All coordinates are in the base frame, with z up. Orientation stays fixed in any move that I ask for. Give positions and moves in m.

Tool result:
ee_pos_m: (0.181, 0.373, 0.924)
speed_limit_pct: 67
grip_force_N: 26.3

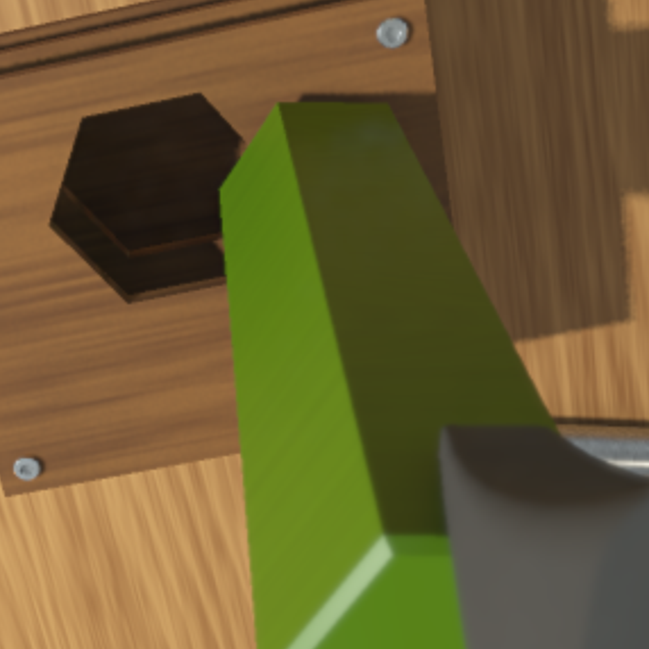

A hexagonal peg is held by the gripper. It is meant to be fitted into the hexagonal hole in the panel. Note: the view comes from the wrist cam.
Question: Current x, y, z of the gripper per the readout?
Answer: (0.181, 0.373, 0.924)
